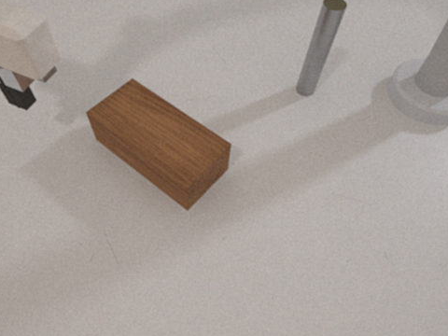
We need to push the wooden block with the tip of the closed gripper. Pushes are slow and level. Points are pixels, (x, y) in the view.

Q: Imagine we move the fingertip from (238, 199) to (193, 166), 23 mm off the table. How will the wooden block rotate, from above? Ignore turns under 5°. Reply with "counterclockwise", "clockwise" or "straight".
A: straight

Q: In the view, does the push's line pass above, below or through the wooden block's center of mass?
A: Through it
